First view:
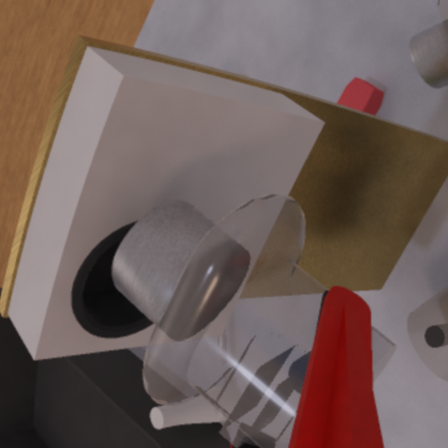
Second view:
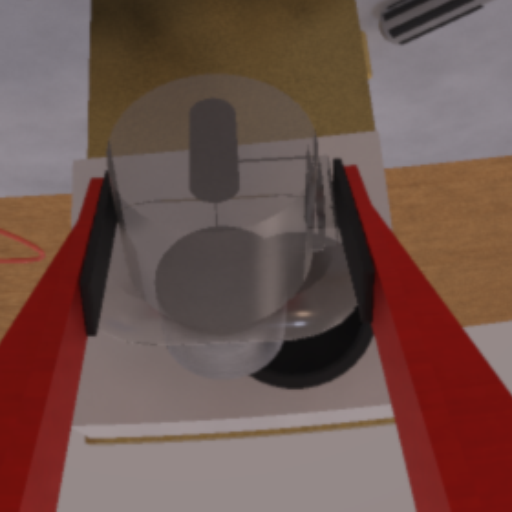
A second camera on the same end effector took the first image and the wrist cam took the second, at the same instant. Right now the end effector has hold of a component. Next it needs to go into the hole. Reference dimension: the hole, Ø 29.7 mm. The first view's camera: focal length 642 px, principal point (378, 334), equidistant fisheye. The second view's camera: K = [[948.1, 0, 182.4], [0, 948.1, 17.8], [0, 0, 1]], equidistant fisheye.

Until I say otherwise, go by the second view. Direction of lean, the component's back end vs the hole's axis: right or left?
Right

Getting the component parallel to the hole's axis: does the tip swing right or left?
Right

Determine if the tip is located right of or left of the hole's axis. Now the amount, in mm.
16.1 mm left

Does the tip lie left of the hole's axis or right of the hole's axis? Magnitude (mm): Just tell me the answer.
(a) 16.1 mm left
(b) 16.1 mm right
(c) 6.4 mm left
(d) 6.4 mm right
a

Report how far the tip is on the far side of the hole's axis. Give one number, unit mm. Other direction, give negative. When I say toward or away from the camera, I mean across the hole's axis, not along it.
-2.0

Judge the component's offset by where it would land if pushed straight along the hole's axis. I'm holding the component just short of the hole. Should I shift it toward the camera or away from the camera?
I should shift it away from the camera.

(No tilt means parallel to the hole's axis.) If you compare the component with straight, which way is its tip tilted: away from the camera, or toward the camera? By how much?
Toward the camera, 15 degrees

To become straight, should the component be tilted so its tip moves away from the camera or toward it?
It should be tilted so its tip moves away from the camera.
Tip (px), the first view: (151, 244)
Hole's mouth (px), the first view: (136, 282)
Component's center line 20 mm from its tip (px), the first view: (211, 296)
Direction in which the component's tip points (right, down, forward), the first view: [-0.77, -0.63, 0.12]
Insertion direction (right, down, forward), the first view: [-0.68, -0.61, 0.40]
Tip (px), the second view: (224, 329)
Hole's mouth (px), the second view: (296, 308)
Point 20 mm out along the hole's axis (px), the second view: (292, 281)
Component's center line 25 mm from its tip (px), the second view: (219, 263)
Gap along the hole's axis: 6.4 mm
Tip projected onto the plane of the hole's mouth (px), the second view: (227, 336)
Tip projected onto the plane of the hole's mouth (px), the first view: (139, 229)

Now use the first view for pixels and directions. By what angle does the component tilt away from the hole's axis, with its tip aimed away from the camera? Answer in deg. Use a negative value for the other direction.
-16

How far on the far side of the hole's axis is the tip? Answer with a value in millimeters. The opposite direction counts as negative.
-13.6

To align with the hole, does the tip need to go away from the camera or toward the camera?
Away

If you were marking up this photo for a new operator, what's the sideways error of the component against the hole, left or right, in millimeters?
Right, 8.9 mm

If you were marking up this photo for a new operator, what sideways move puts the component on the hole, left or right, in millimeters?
Left, 8.9 mm
